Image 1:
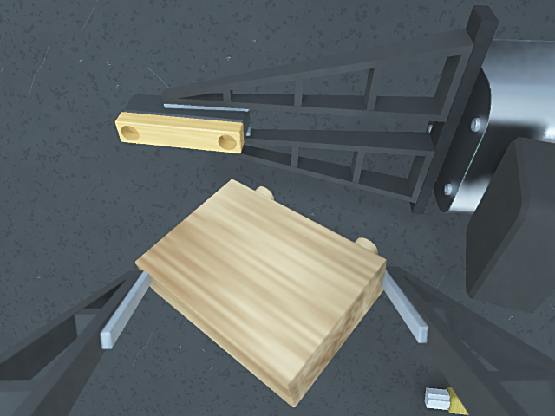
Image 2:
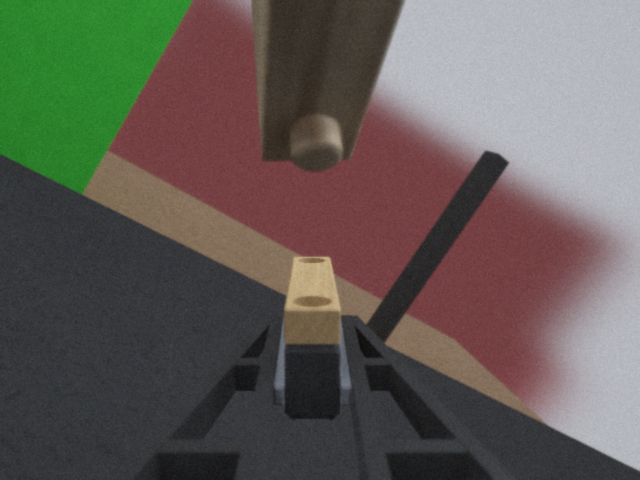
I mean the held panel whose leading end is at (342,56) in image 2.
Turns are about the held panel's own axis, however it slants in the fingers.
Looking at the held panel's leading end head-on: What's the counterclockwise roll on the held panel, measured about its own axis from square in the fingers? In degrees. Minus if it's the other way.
-12
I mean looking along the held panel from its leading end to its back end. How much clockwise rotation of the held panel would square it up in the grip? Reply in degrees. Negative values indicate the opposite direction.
-12
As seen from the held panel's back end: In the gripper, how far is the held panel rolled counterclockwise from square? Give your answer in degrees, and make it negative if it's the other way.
12
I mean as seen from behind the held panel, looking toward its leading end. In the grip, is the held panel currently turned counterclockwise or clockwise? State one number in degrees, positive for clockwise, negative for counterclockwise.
-12
